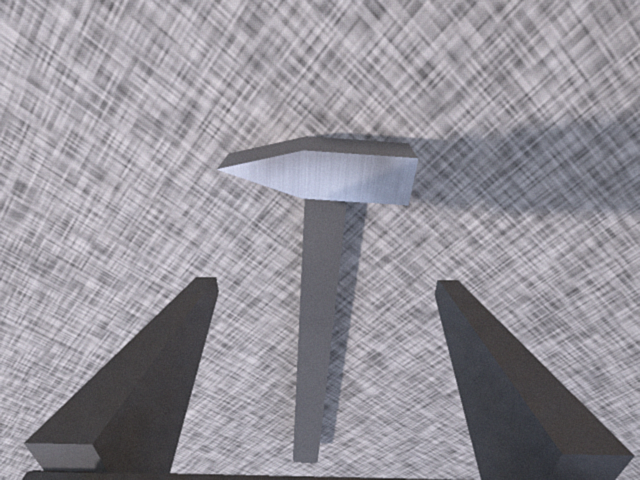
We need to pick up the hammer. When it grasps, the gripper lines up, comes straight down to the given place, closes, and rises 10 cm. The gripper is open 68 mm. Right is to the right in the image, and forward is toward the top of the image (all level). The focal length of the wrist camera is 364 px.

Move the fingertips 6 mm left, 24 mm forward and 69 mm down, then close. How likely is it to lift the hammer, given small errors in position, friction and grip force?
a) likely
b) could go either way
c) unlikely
c
